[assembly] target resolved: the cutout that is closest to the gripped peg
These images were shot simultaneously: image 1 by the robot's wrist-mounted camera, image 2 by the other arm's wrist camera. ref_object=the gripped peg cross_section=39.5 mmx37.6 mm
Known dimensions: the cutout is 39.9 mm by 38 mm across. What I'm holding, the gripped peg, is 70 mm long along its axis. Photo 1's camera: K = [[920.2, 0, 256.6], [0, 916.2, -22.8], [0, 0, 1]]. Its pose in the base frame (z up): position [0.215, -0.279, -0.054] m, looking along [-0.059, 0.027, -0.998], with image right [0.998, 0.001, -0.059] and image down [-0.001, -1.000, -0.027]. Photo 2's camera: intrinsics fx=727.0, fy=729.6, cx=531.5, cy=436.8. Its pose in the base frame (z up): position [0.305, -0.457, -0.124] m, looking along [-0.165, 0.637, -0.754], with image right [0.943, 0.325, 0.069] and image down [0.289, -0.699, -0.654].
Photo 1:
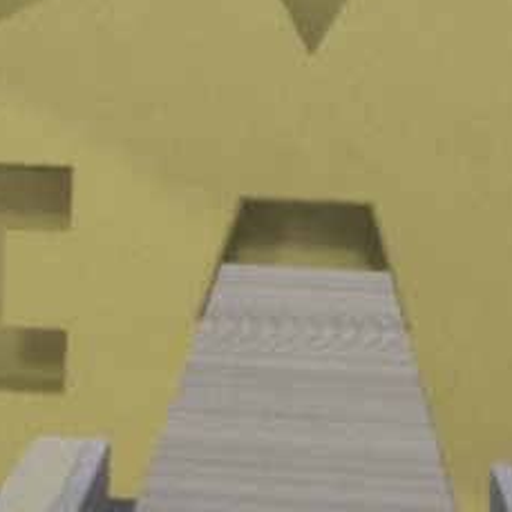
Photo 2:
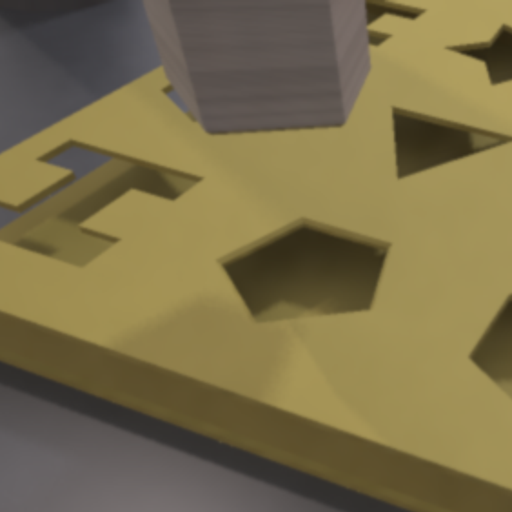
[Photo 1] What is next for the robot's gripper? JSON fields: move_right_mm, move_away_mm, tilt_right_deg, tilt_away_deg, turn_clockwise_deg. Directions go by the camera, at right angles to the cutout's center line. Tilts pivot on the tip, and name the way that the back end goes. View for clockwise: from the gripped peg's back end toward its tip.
{"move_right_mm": 0.0, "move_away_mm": 0.2, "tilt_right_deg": 0, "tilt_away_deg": 0, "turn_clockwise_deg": 0}
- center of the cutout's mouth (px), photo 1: [304, 292]
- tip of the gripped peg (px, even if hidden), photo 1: [301, 379]
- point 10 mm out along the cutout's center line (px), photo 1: [303, 309]
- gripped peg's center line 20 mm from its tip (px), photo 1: [299, 445]
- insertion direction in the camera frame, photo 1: [0.06, 0.03, 1.00]
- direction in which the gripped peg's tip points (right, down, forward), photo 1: [0.06, 0.03, 1.00]
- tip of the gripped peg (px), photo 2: [274, 93]
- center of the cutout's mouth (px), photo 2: [308, 268]
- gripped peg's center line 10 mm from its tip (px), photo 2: [263, 38]
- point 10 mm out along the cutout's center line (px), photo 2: [300, 232]
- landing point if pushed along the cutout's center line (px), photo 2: [308, 268]
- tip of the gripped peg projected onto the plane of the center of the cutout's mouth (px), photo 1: [304, 291]
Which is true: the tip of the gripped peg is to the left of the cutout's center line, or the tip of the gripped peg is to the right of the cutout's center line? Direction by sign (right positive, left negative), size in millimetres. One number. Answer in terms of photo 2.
0.1
